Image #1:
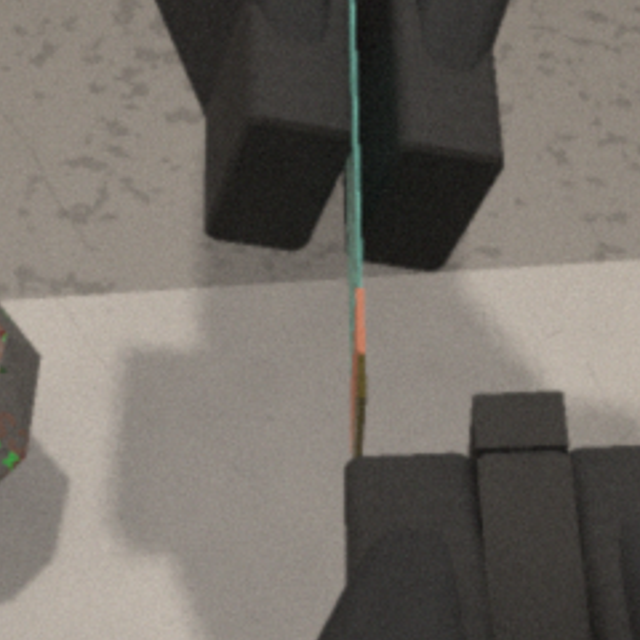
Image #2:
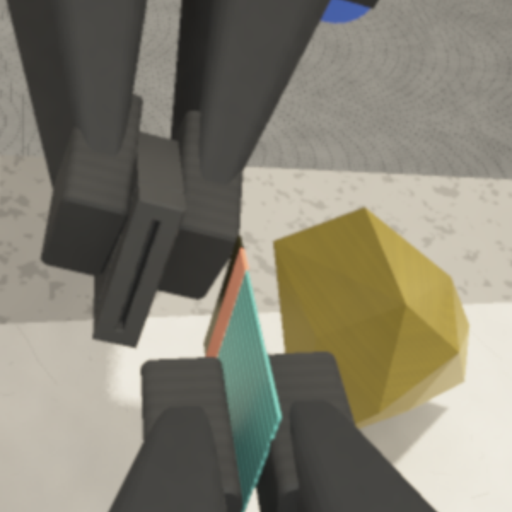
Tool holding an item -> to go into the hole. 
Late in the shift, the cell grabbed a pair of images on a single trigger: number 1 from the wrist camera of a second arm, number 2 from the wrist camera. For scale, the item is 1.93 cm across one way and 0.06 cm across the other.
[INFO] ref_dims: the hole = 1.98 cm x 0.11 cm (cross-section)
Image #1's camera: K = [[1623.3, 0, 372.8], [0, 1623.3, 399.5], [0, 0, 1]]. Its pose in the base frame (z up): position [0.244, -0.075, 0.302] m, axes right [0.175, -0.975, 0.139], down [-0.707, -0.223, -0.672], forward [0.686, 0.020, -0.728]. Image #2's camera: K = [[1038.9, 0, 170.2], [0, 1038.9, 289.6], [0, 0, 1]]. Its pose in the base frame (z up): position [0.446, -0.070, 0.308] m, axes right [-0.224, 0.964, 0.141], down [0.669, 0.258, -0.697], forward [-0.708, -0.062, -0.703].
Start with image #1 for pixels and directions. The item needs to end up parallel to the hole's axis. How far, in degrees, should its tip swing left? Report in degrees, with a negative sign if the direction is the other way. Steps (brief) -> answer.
Tip at [359, 451]
20 mm back along its center line: [353, 250]
If it were straight, that would be at [351, 254]
The difference has a component of 2.7 px right
At about 11.15 px/mm, that's 2.7 / 11.15 = 0.2 mm
Its back end leans asin(0.2 / 20) = 1° that way, so its tip points left
=> -1

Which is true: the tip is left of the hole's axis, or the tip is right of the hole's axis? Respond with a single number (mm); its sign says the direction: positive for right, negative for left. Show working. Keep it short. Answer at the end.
Tip at [359, 451], hole at [507, 466]
Gap along the axis ≈ 1.1 mm
Pushed straight in, it lands at [359, 462]
Its miss has a component of 147.9 px left
Scale that way ≈ 11.94 px/mm
Offset = 147.9 / 11.94 = 12.4 mm
=> -12.4

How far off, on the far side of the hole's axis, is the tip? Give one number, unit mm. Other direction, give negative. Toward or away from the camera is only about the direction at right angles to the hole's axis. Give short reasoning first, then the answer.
Image #1: tip at [359, 451], hole at [507, 466]
Image #2: tip at [221, 291], hole at [137, 277]
Let g be the gap along the axis, d the offset away from image #1's camera, and s the offset to the right in image #1
s ≈ -12.4 mm
In image #1 it looks 2.3 mm out along the axis: 0.89 g - 0.46 d - 0.02 s = 2.3
In image #2 it looks 2.5 mm out along the axis: 0.54 g + 0.79 d - 0.3 s = 2.5
Solving: g = 1.1 mm, d = -2.3 mm
=> -2.3

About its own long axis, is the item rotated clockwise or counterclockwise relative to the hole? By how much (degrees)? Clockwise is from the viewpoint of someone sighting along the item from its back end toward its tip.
Counterclockwise, 3°

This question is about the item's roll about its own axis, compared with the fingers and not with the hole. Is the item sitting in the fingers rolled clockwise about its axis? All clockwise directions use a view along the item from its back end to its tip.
Yes

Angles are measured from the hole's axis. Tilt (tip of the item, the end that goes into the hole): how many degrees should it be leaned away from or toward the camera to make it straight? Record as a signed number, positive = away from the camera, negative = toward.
-2°
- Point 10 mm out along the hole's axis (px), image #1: [498, 364]
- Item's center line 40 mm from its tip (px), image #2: [252, 469]
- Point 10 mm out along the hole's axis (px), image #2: [139, 316]
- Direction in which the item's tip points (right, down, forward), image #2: [-0.05, -0.52, 0.86]
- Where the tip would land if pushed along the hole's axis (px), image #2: [220, 287]
